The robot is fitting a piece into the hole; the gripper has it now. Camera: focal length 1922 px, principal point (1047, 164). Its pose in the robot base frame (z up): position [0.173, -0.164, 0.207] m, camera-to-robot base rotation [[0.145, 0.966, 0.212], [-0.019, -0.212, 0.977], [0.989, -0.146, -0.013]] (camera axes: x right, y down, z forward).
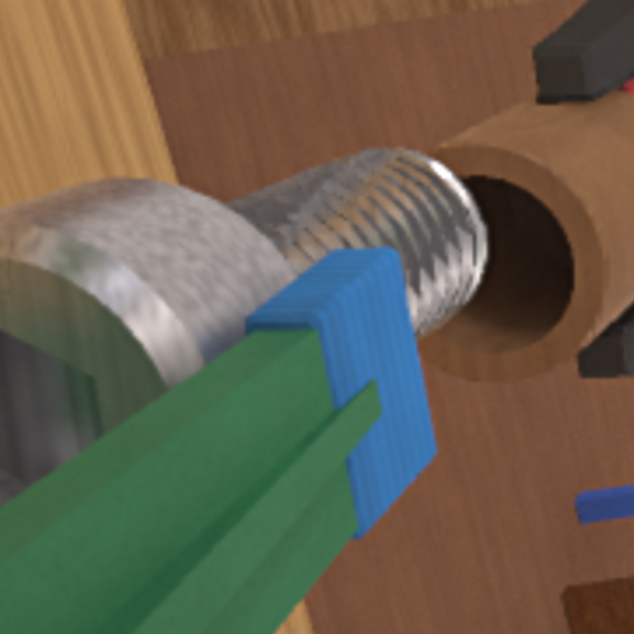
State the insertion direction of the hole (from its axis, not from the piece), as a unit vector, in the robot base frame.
[0.00, 0.99, 0.13]
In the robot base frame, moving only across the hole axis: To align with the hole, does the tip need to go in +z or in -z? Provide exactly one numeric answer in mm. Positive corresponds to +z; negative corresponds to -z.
3.3
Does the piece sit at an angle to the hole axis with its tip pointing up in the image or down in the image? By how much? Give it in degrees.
Down, 3 degrees
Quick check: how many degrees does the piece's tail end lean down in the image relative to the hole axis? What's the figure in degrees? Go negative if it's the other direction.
-3
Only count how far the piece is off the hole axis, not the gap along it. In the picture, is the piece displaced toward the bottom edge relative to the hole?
No
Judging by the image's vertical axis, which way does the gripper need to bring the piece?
Down
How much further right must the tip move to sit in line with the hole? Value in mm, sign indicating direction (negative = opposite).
4.2
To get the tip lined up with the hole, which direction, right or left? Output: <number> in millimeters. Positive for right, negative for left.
4.2
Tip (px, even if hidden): (398, 238)
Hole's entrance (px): (485, 265)
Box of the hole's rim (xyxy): [396, 175, 575, 352]
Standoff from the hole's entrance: 11.5 mm
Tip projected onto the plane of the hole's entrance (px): (444, 210)
